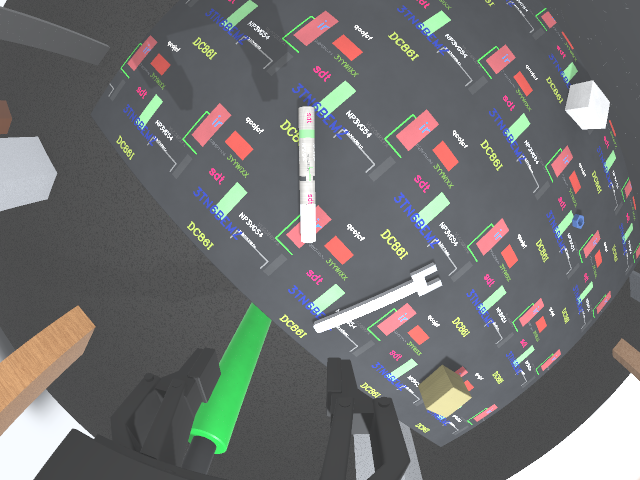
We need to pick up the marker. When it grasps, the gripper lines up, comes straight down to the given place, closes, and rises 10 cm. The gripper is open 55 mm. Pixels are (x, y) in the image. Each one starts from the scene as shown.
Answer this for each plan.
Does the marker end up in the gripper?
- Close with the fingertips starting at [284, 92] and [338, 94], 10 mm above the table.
No
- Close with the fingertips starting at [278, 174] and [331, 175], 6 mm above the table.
Yes
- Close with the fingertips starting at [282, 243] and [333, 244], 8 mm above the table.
Yes
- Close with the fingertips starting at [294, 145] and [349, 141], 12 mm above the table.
No
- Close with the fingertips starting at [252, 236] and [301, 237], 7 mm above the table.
No
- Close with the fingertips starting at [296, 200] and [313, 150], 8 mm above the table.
No
